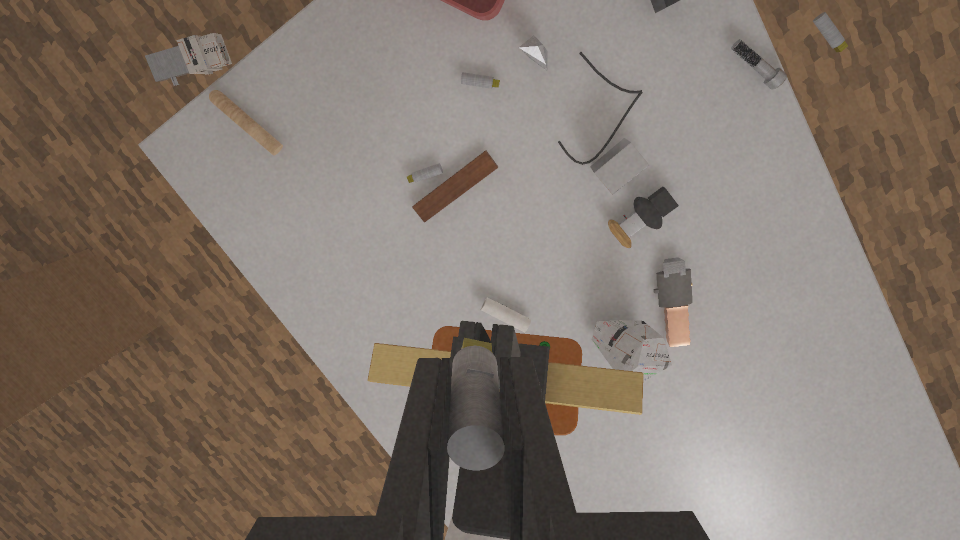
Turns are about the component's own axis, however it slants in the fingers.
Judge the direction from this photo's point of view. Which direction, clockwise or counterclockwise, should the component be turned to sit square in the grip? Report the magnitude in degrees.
14° counterclockwise
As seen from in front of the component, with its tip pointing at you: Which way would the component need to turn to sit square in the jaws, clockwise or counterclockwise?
clockwise
